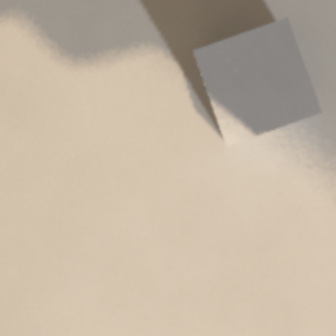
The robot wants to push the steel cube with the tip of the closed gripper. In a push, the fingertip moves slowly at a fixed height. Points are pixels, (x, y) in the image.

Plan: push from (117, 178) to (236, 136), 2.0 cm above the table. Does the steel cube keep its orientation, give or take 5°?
No
